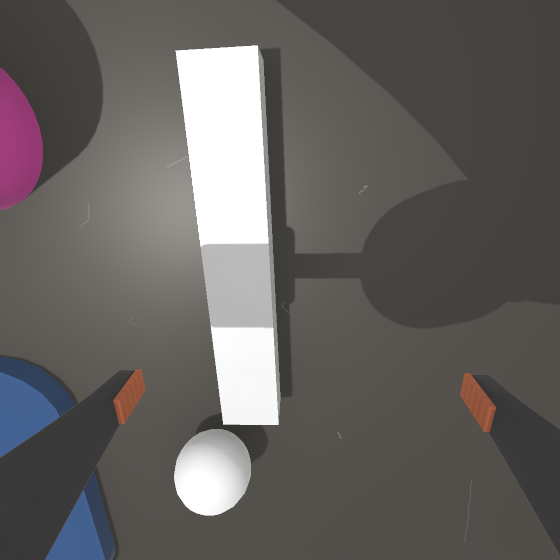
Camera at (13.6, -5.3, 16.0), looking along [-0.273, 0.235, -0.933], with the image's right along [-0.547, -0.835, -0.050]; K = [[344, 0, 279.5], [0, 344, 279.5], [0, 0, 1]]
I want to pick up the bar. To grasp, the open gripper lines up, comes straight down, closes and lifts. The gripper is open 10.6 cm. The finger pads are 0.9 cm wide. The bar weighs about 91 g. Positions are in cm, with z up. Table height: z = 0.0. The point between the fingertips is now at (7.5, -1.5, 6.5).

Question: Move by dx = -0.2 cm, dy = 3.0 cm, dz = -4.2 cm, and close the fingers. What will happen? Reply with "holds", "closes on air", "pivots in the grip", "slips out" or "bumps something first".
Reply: closes on air

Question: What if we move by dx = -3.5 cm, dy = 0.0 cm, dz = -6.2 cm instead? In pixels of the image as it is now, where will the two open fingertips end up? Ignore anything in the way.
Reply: (234, 354) and (436, 356)

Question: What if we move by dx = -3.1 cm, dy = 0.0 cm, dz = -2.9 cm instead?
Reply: (217, 388) and (461, 392)

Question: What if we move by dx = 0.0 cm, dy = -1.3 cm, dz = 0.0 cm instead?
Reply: (173, 362) and (501, 366)

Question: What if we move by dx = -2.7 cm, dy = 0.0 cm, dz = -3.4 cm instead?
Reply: (214, 374) and (453, 378)

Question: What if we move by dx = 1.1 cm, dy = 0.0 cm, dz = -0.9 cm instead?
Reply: (134, 342) and (437, 345)
